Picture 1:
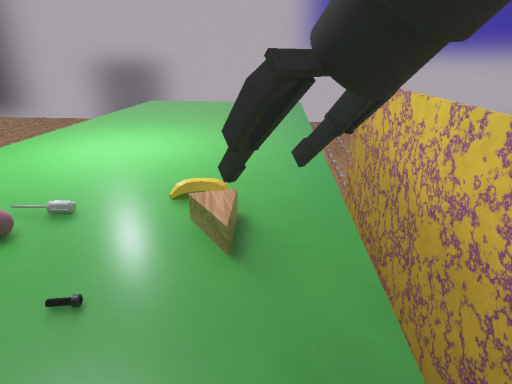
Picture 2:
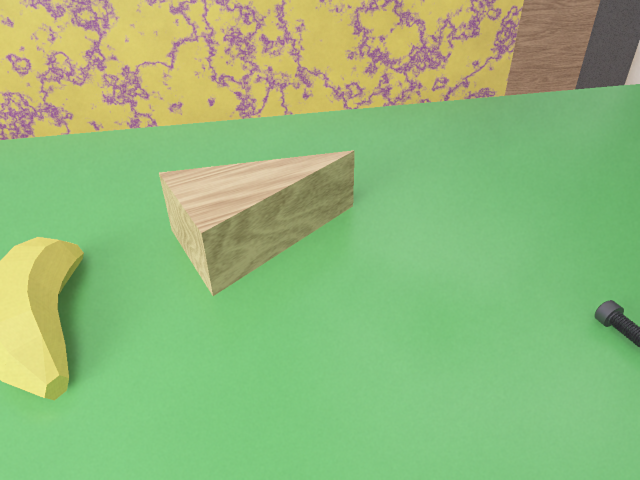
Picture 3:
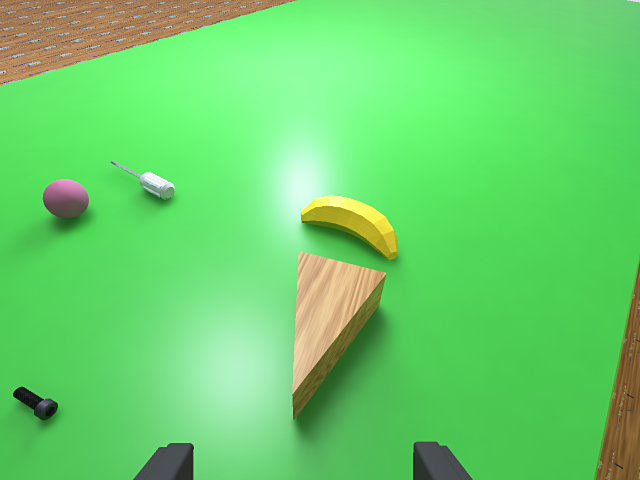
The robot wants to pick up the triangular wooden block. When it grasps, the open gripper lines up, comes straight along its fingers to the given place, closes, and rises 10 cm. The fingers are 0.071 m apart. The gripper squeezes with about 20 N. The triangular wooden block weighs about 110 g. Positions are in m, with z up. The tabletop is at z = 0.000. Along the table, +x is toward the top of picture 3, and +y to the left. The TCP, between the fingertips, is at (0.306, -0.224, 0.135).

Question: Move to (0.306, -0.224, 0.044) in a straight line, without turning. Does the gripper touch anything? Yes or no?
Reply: No
